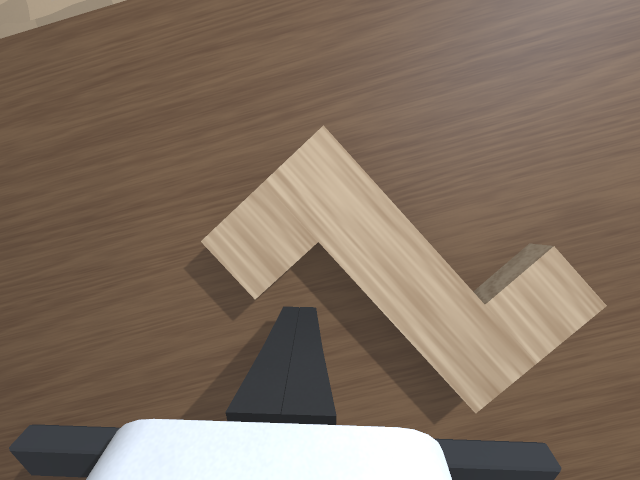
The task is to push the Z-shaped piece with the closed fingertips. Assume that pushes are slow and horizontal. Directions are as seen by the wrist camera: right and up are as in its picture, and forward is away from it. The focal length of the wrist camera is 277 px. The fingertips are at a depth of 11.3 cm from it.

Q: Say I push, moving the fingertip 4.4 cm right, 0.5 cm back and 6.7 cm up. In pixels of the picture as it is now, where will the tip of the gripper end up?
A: (413, 150)

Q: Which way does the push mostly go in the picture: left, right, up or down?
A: up

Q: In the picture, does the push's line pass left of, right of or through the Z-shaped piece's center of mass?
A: Left of it

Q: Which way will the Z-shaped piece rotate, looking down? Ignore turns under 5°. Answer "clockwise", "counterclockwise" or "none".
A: clockwise
